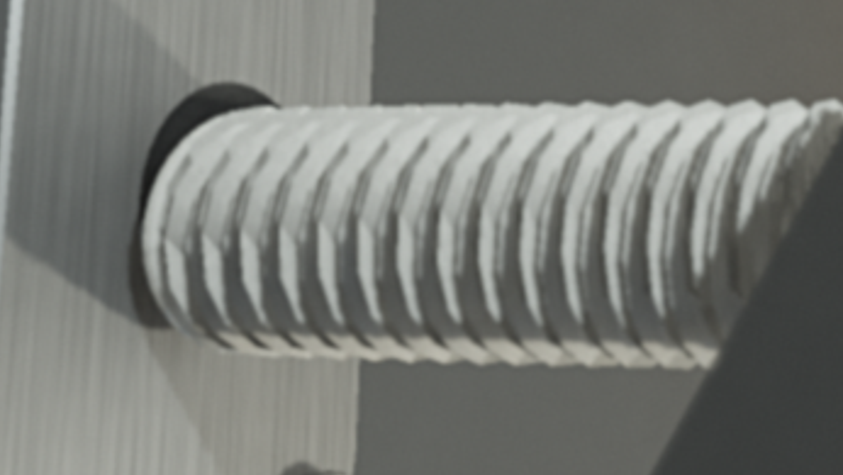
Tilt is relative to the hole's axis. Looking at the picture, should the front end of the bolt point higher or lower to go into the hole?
lower
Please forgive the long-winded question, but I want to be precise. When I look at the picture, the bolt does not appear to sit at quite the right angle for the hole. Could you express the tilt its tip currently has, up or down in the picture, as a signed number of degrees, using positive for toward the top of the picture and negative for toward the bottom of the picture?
+3°
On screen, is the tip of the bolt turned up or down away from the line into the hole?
up
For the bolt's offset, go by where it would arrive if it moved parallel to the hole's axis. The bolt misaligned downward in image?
Yes
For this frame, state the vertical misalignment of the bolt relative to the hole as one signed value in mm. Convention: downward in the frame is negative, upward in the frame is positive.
-1.6 mm
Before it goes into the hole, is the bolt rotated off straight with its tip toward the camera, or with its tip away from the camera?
It's rotated with its tip away from the camera.
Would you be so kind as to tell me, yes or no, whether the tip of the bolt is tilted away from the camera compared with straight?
Yes
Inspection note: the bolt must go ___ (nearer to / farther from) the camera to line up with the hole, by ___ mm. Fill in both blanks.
Farther from, 3.0 mm
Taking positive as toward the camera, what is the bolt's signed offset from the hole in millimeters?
+3.0 mm
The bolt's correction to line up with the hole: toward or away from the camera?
Away
